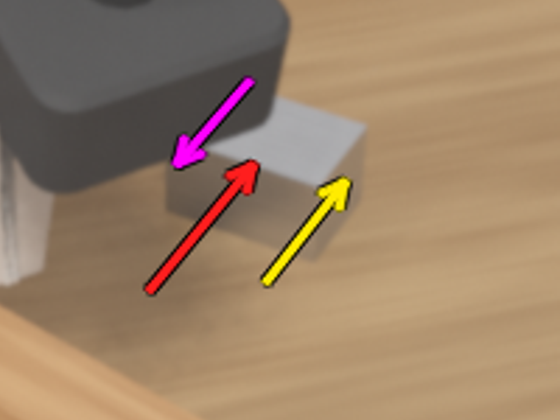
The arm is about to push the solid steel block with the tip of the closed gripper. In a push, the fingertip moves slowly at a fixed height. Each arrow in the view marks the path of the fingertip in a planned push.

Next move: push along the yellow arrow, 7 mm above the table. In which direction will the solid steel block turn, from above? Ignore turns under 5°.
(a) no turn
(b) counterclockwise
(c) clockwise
b
